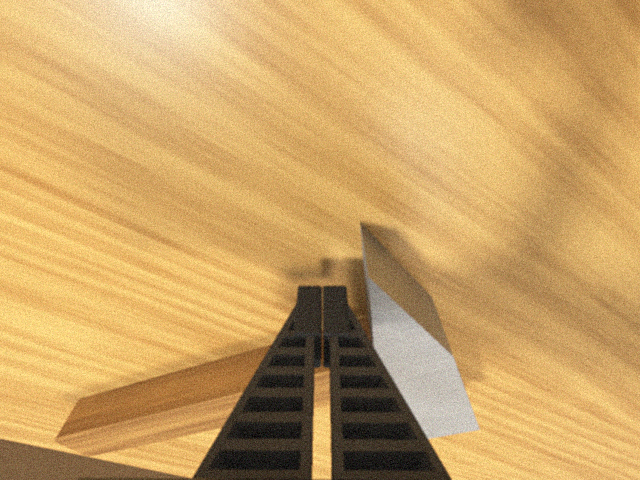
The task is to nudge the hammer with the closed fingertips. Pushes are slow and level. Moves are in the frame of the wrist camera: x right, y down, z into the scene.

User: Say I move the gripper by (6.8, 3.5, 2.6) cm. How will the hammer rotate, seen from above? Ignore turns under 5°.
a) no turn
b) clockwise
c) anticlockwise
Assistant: b

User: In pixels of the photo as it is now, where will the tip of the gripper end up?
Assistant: (478, 371)

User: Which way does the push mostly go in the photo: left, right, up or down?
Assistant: right

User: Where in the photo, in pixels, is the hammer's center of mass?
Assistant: (393, 361)

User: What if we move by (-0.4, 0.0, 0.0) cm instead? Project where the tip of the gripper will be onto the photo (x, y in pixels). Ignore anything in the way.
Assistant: (311, 302)
